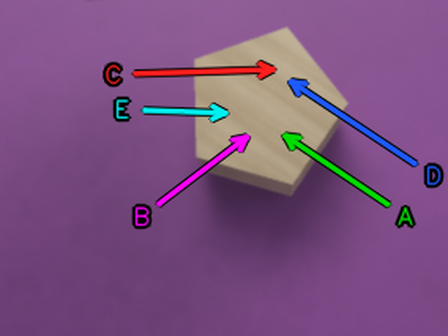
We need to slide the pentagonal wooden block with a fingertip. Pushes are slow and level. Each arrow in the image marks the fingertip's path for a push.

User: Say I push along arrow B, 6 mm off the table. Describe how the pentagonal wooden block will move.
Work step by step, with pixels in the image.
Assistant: The push goes from (159, 203) to (246, 137).
In the image, it goes mostly right.
The center of mass is at (264, 115). Projected to the push's height, it's at (264, 122).
The push's line passes through the center of mass.
Pushing right, through the center of mass, slides it with almost no turn.
Answer: It slides along with almost no turn.
